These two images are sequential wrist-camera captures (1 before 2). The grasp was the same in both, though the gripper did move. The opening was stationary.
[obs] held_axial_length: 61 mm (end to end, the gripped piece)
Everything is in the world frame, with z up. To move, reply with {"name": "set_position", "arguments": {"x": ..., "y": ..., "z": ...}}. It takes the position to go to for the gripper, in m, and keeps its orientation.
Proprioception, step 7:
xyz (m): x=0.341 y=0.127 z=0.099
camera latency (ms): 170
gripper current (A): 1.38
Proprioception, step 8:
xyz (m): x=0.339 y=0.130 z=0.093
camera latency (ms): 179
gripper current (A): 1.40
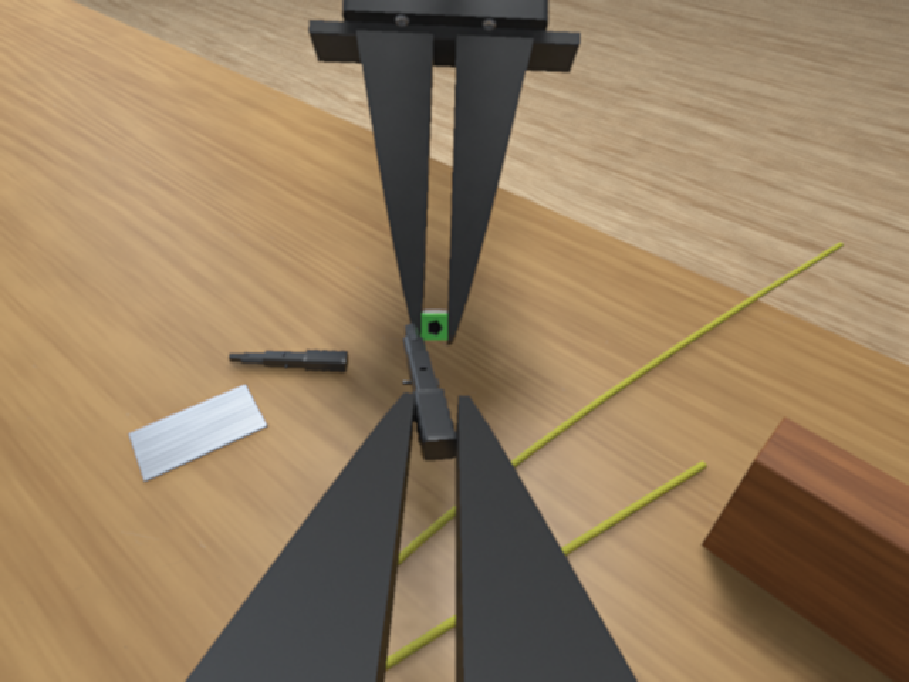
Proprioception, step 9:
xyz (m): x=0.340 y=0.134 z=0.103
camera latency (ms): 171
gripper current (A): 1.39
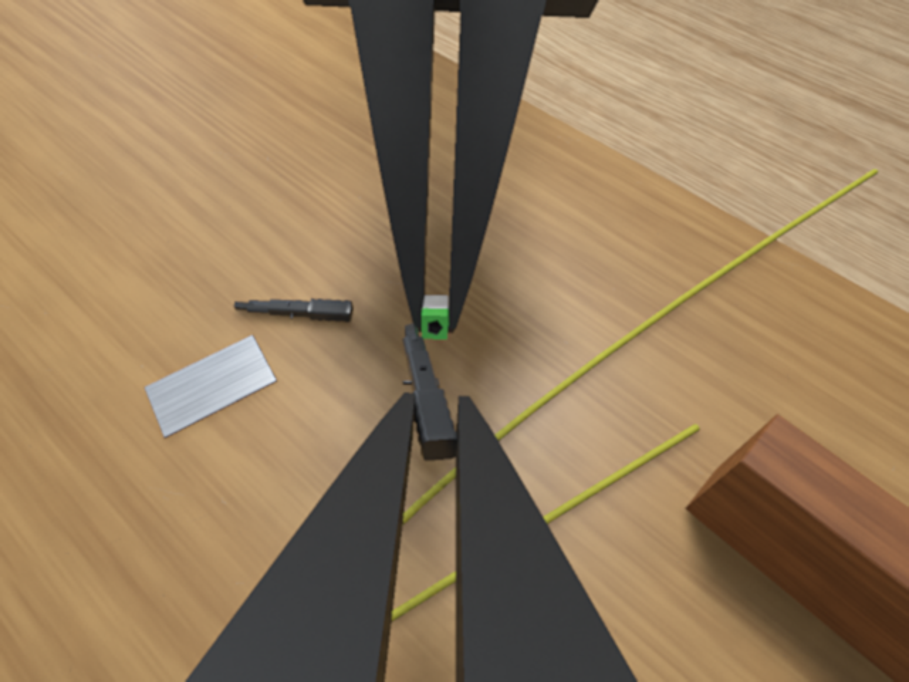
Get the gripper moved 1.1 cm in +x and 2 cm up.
{"name": "set_position", "arguments": {"x": 0.351, "y": 0.134, "z": 0.123}}
